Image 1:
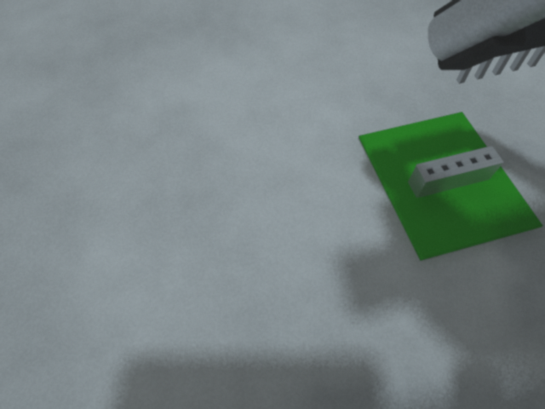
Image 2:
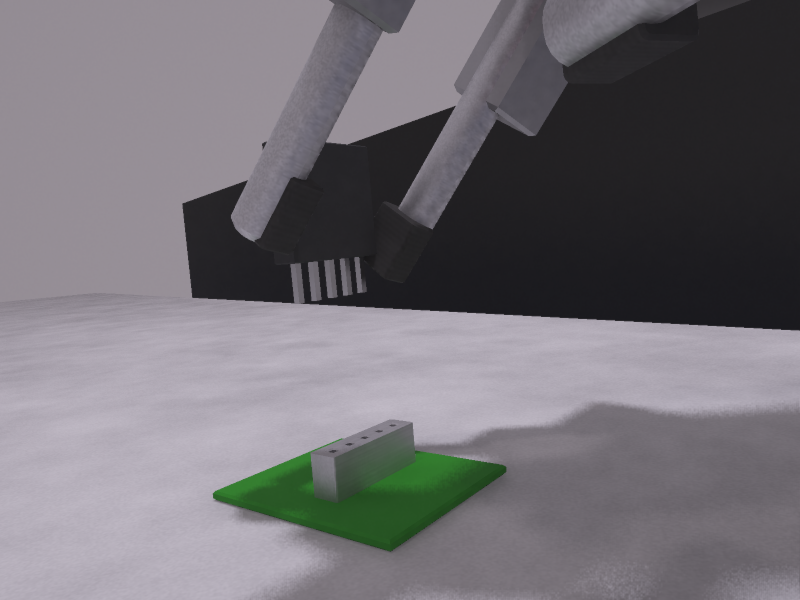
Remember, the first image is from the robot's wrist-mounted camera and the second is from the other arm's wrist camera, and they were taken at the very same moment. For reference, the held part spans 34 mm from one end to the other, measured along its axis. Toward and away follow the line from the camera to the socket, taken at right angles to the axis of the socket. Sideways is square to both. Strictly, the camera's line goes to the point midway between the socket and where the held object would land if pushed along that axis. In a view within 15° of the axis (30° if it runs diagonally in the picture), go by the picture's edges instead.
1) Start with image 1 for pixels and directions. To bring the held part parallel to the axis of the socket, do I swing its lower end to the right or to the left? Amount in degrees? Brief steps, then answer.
Lower end at (496, 73)
10 mm back along its center line: (515, 39)
If it were straight, that would be at (516, 39)
The difference has a component of 0.4 px to the left
At about 4.5 px/mm, that's 0.4 / 4.5 = 0.1 mm
Its rear end leans asin(0.1 / 10) = 1° that way, so its lower end points to the right
Final answer: 1° left
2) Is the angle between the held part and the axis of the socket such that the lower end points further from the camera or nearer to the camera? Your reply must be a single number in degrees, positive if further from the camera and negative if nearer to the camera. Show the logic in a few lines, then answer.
If it were straight, the held part would be seen about 54° from end-on
It's seen about 54° from end-on
Its rear end leans 54 - 54 = 0°
Final answer: 0
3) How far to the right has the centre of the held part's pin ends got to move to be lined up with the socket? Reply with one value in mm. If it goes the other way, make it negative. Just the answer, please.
4.8
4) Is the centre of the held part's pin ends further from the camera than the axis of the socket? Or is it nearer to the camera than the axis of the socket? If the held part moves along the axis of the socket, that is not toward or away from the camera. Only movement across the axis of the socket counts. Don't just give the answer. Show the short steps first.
Image 1: lower end at (496, 73), socket at (459, 163)
Image 2: lower end at (332, 297), socket at (364, 436)
Let g be the gap along the axis, d the offset away from image 1's camera, and s the offset to the right in image 1
s ≈ -4.8 mm
In image 1 it looks 24.0 mm out along the axis: 0.68 g + 0.73 d + 0.02 s = 24.0
In image 2 it looks 31.3 mm out along the axis: 0.96 g + 0.28 d - 0.02 s = 31.3
Solving: g = 31.4 mm, d = 3.7 mm
Final answer: Further
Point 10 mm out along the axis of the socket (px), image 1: (473, 143)
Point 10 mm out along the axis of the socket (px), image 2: (360, 392)
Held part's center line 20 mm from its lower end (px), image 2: (323, 208)
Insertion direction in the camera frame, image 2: [0.08, 0.99, 0.08]
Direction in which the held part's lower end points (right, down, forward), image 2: [0.09, 0.99, 0.09]
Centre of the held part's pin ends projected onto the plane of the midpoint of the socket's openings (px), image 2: (344, 433)
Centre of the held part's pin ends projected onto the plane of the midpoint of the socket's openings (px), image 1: (450, 149)
